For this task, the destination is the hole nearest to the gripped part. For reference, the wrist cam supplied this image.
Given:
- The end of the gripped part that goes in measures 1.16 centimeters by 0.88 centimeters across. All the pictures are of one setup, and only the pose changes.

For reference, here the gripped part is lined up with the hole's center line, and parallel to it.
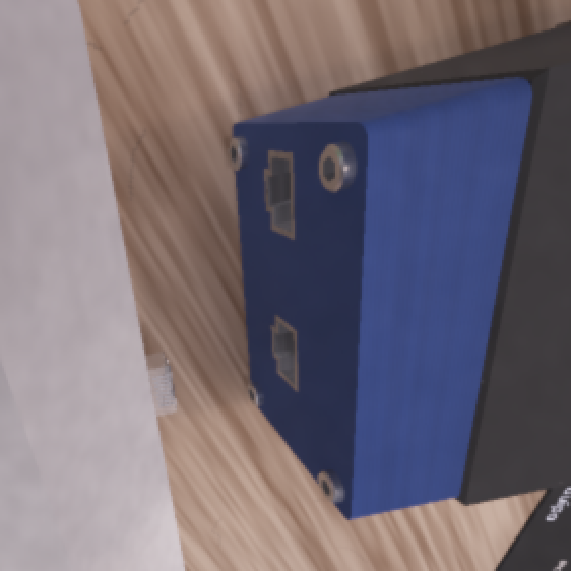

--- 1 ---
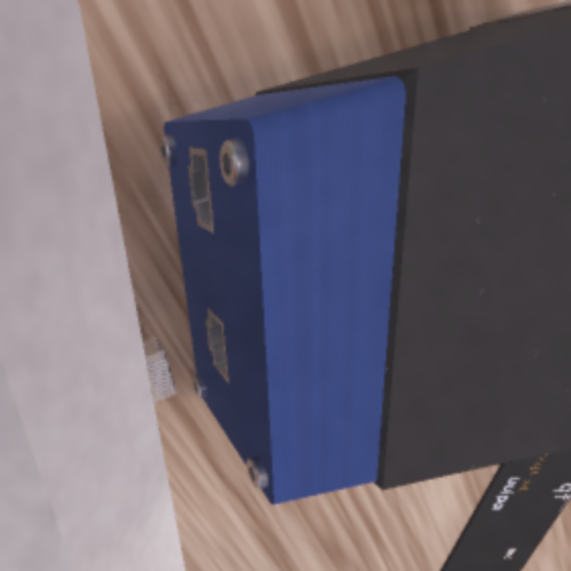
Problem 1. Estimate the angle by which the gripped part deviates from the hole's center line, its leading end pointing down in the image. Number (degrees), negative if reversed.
-7

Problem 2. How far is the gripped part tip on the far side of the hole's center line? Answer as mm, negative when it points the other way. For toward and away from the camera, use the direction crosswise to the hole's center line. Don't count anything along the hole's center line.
-2

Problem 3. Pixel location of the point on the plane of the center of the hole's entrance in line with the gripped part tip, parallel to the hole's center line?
[222, 350]

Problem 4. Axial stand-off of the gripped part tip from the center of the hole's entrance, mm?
12 mm

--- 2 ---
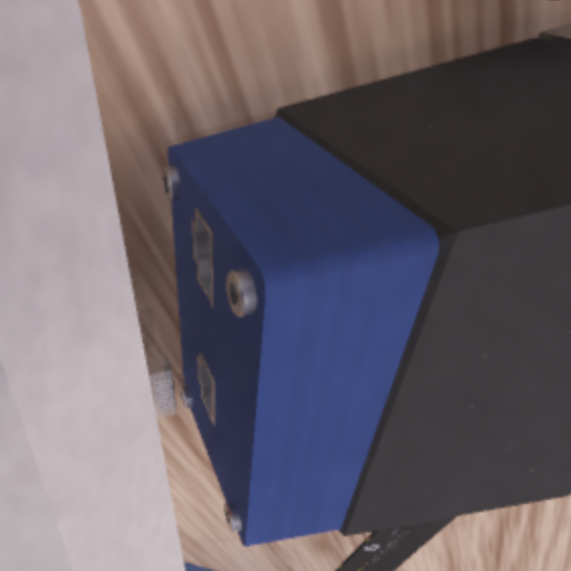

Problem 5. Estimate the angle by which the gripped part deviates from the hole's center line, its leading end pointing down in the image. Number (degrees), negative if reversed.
0

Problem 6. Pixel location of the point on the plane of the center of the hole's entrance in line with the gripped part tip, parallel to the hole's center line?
[204, 376]

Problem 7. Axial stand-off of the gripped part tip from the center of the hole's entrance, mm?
7 mm

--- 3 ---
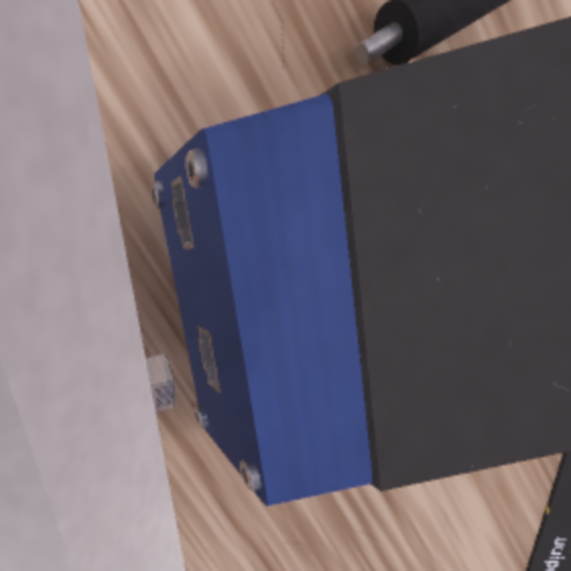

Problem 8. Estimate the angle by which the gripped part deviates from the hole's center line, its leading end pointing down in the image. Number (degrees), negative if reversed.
0

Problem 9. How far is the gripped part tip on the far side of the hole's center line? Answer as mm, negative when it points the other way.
-8

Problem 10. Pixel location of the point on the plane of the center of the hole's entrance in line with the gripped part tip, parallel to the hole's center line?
[220, 369]

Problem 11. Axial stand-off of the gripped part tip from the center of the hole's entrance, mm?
11 mm

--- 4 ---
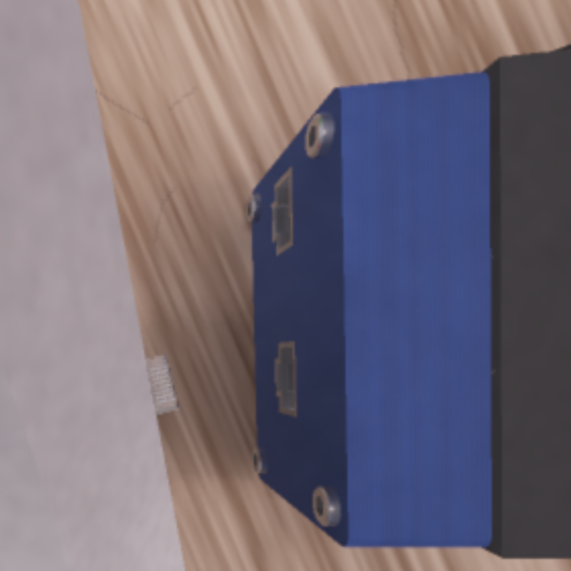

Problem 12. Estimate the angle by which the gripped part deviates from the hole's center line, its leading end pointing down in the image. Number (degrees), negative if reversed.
-12

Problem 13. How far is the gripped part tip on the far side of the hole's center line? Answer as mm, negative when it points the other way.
5

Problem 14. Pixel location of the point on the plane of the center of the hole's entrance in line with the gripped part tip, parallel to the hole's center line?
[279, 377]

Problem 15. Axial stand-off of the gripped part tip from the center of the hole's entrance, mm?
22 mm

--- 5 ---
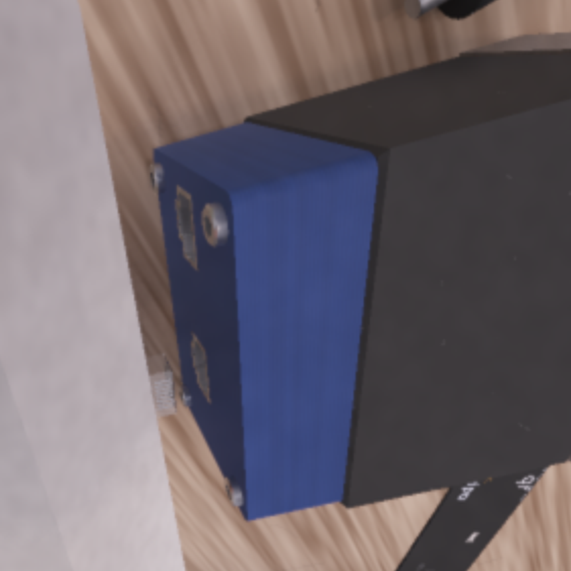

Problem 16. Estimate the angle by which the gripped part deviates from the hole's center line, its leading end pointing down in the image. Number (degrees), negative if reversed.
1

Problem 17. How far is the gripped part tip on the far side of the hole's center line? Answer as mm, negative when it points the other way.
-6

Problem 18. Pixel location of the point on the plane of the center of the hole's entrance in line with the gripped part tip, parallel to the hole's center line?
[209, 374]

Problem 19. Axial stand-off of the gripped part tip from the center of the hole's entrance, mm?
8 mm
